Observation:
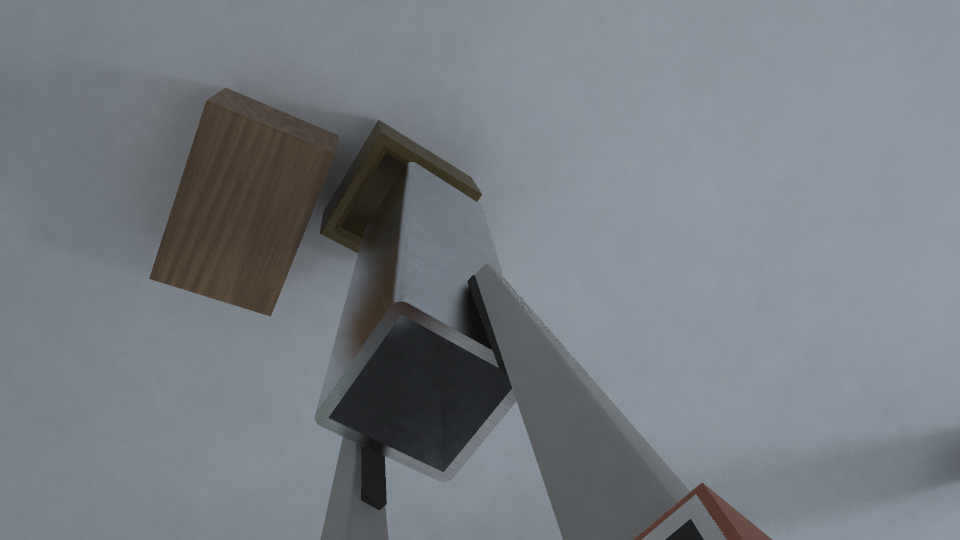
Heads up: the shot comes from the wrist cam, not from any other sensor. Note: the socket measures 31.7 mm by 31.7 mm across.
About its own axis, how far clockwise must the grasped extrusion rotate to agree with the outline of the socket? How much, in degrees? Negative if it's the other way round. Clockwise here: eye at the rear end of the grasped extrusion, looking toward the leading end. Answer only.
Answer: -1
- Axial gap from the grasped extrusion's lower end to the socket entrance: 17 mm
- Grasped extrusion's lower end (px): (424, 220)

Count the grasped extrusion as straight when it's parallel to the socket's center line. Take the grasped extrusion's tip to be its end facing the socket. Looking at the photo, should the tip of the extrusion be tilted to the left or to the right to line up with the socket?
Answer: To the left.

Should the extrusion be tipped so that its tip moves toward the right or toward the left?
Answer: Its tip should move toward the left.
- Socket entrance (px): (402, 214)
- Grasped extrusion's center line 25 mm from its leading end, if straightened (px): (432, 248)
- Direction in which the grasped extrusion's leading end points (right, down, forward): [-0.08, -0.40, 0.91]

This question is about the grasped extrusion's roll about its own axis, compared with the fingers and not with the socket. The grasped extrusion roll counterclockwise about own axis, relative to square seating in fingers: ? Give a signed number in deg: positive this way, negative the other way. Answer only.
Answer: 10

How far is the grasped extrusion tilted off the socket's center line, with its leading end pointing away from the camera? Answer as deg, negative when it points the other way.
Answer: 2

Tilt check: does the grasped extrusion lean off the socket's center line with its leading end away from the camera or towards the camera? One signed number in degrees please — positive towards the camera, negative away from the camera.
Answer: -2
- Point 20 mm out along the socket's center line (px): (406, 233)

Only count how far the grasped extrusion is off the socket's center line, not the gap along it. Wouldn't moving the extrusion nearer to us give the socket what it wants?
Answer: No

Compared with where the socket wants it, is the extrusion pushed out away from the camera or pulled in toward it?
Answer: Pulled in

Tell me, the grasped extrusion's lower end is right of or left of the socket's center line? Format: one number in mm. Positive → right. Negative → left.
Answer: 7
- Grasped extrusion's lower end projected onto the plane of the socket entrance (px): (419, 205)
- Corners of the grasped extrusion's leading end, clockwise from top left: (409, 158), (486, 208), (437, 277), (361, 233)
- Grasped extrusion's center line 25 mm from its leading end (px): (424, 248)
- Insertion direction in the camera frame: [-0.18, -0.40, 0.90]
